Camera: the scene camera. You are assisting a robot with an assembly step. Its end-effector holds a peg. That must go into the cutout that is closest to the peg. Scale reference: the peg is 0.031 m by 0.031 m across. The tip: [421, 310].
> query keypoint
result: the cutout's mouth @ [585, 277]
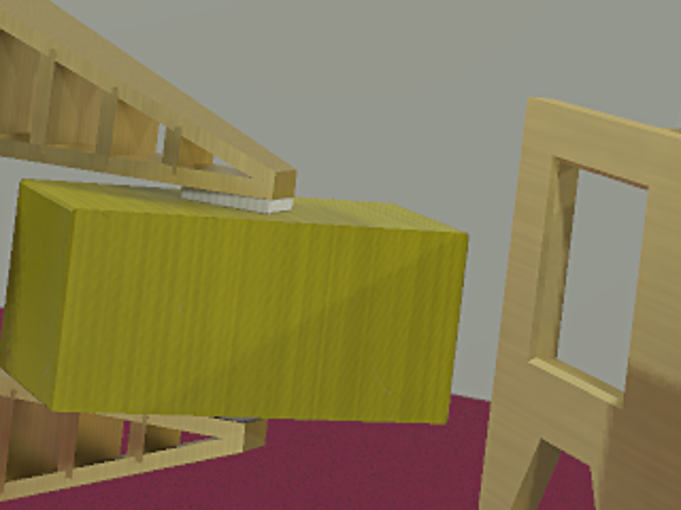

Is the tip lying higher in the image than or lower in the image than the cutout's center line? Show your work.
Tip at [421, 310], cutout at [585, 277]
Gap along the axis ≈ 30.4 mm
Pushed straight in, it lands at [583, 319]
Its miss has a component of 42.1 px down in the image
Scale that way ≈ 5.89 px/mm
Offset = 42.1 / 5.89 = 7.1 mm
=> Lower
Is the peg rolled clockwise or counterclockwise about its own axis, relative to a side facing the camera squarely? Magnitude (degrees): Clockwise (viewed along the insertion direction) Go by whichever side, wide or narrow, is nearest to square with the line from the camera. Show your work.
Across its tip, its midline runs from [410, 398] to [431, 221]
Square to the camera, that would run from [416, 400] to [425, 220]
So it's rolled about 10° clockwise
=> Clockwise, 10°
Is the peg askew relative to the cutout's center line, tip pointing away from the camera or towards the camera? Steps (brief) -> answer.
Tip at [421, 310]
50 mm back along its center line: [137, 295]
If it were straight, that would be at [134, 293]
The difference has a component of 2.6 px towards the camera
At about 1.84 px/mm, that's 2.6 / 1.84 = 1.4 mm
Its back end leans asin(1.4 / 50) = 2° that way, so its tip points away from the camera
=> Away
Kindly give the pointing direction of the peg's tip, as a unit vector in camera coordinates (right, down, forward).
[0.91, 0.11, 0.39]
